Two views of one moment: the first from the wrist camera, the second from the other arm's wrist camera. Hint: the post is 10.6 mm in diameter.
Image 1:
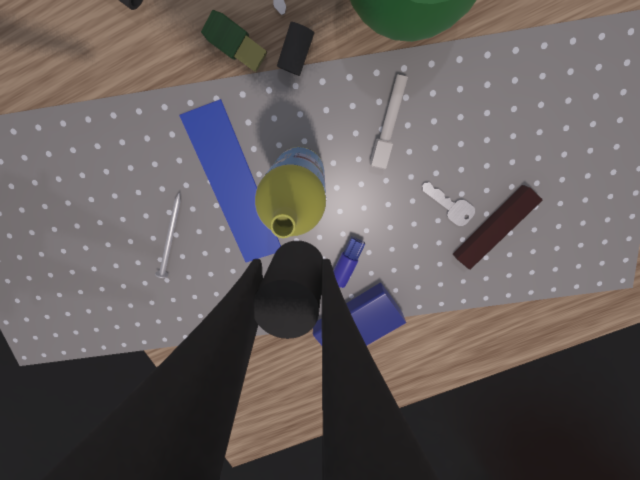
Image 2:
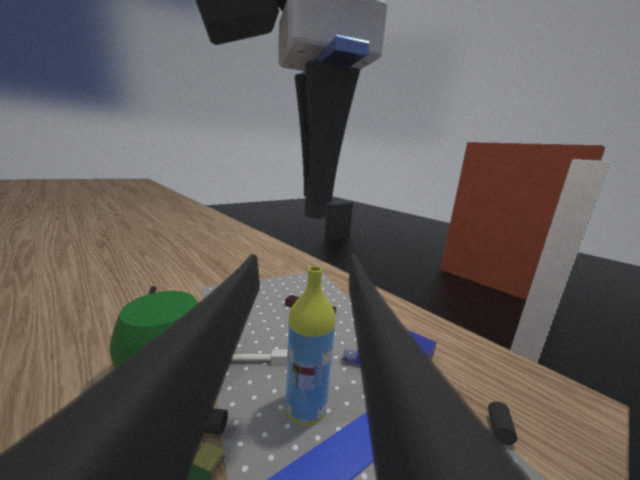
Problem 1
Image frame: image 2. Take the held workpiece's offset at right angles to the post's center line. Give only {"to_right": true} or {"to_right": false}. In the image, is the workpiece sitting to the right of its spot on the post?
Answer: {"to_right": false}

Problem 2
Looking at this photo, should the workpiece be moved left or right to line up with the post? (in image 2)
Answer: It should be moved right.

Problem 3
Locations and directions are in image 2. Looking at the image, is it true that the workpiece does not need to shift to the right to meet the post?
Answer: No

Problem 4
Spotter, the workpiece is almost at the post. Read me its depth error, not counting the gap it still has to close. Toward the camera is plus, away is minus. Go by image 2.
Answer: -8.2 mm

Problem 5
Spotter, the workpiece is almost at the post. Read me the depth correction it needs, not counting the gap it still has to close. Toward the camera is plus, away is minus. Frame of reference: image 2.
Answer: +8.2 mm
